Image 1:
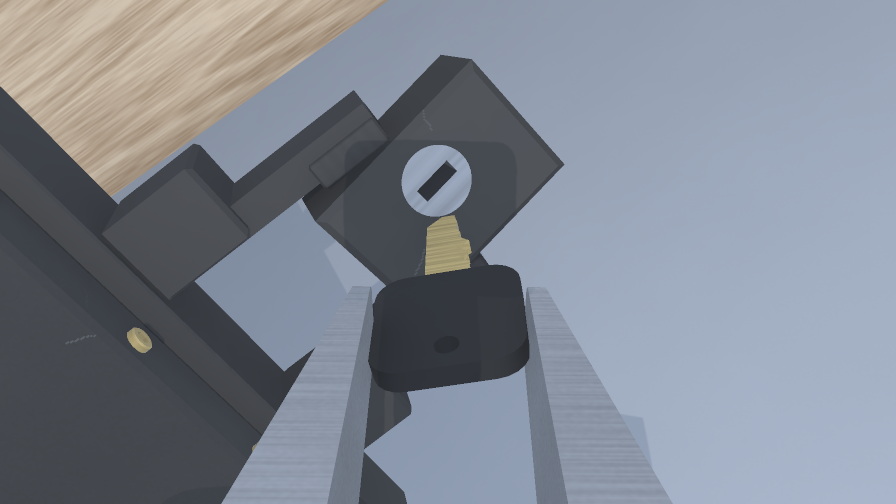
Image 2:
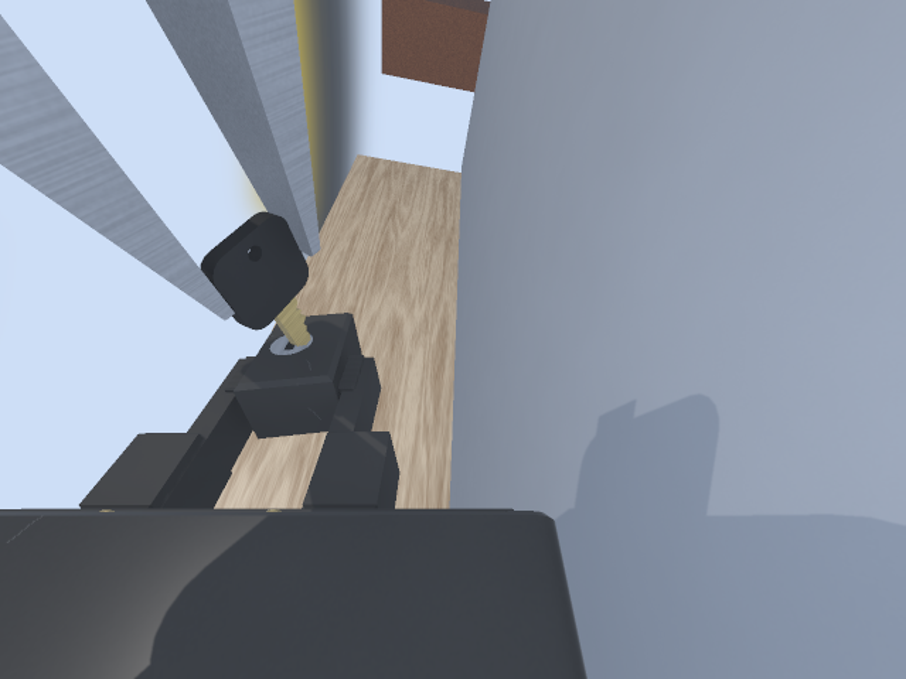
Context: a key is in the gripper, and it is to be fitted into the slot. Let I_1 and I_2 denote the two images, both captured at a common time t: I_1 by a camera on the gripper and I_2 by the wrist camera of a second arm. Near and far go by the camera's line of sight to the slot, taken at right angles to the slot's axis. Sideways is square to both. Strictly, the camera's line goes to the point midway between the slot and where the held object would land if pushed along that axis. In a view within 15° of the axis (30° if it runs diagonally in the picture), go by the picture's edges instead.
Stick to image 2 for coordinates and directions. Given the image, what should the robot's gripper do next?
Tilt the key's rear end 9 degrees to the right and 22 degrees further from the camera, pivoting on its leading end. Turn it 30 degrees anticlockwise, as seen from its rear end. Move the key 4.3 mm to the left and 6.4 mm further from the camera. Then slide it straight in.
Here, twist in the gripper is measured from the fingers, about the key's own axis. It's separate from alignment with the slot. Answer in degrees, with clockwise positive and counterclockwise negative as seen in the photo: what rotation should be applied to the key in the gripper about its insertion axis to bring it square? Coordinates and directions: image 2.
+11°
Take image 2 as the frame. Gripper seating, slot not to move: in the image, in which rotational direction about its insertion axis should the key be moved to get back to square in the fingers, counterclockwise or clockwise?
Clockwise
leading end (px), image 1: x=449, y=222
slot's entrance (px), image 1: x=437, y=181
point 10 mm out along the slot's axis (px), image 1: x=452, y=191
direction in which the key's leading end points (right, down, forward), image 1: [0.00, -0.54, 0.84]
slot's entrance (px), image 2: x=291, y=343
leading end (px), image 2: x=305, y=340
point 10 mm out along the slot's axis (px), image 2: x=282, y=318
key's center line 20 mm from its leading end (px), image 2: x=281, y=302
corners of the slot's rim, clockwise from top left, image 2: x=290, y=337, x=299, y=336, x=292, y=349, x=283, y=350
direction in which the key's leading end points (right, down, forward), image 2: [-0.01, 0.55, 0.84]
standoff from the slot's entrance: 3.1 mm
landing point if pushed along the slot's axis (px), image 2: x=307, y=348
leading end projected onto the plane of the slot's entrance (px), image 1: x=444, y=218
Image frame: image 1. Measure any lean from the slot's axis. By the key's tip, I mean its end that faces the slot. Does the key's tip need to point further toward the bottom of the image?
Yes
